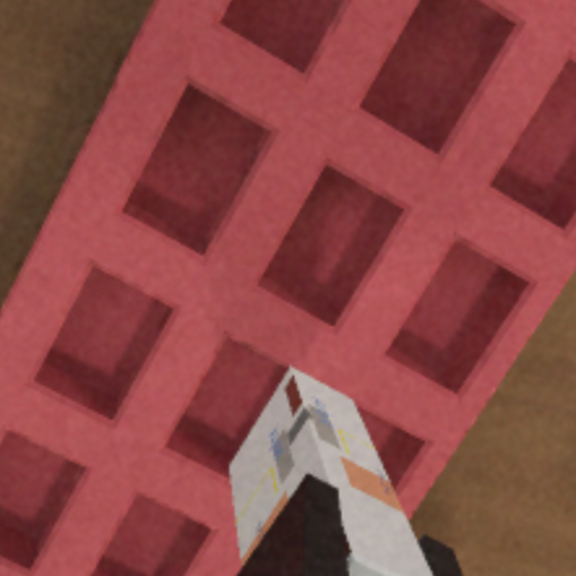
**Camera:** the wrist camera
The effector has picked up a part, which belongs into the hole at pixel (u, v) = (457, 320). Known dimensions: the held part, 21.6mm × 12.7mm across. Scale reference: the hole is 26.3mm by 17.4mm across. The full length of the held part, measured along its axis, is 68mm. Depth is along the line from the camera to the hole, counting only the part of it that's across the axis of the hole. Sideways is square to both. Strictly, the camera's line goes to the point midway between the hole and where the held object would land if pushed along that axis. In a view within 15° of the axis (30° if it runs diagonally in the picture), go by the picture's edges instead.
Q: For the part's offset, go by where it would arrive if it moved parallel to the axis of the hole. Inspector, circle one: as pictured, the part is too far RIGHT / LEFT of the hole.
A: Left
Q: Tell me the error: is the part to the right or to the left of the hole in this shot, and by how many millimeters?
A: To the left, 37.2 millimeters
